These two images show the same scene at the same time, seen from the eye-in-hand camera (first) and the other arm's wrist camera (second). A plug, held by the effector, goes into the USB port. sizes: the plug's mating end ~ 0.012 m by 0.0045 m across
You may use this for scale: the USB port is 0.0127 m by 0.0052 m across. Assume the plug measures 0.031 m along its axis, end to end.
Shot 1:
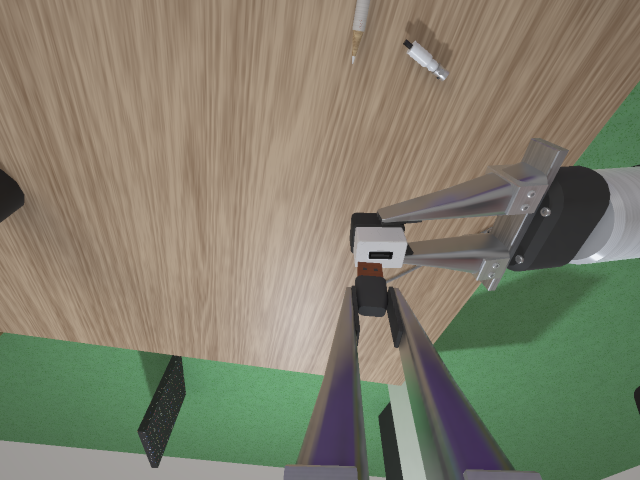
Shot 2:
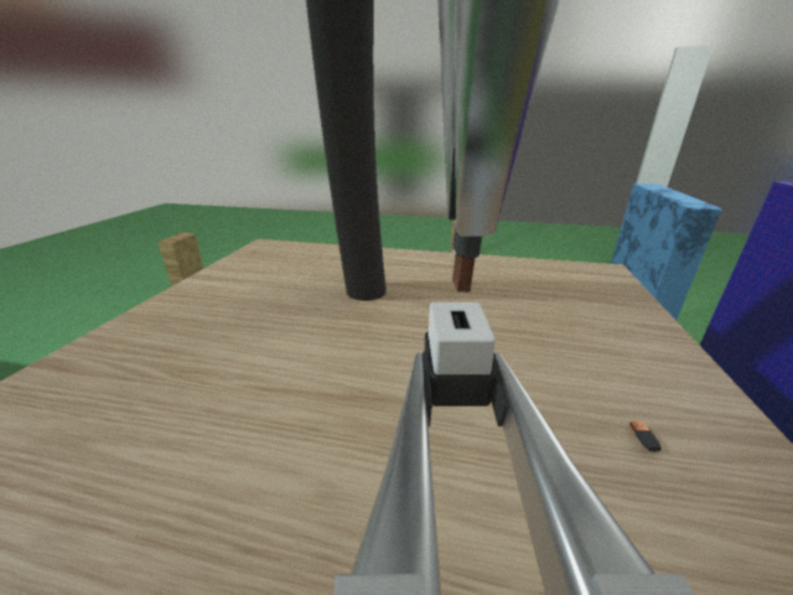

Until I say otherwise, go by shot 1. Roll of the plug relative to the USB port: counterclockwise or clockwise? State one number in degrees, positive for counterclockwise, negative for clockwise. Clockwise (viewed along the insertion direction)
0
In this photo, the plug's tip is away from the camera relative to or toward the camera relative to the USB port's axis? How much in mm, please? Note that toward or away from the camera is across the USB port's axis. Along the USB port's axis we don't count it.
Toward, 2.5 mm
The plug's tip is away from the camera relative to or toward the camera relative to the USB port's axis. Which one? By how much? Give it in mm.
Toward, 2.5 mm
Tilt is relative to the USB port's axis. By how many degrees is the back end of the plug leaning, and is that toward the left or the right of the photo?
4°, toward the left.
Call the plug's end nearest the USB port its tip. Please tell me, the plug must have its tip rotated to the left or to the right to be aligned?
To the left.
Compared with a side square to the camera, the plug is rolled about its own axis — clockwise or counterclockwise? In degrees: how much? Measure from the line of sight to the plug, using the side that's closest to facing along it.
Clockwise, 9 degrees
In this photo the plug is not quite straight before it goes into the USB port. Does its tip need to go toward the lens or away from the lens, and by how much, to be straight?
Toward the lens, 5°
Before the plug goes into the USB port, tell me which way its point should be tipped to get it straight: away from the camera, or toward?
Toward
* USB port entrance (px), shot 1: [380, 255]
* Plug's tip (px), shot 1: [369, 265]
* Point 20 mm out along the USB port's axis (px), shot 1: [386, 282]
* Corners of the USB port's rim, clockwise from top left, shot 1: [369, 251], [393, 251], [391, 259], [368, 258]
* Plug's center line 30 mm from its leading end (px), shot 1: [371, 309]
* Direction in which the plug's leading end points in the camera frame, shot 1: [0.10, -0.54, 0.83]
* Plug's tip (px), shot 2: [460, 286]
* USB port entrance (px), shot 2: [460, 319]
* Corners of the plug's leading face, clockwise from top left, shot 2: [451, 280], [464, 280], [470, 292], [456, 292]
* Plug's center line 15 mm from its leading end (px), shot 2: [466, 243]
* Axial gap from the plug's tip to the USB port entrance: 9.1 mm
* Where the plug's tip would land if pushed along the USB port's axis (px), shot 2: [458, 309]
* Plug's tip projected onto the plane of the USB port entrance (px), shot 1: [367, 254]
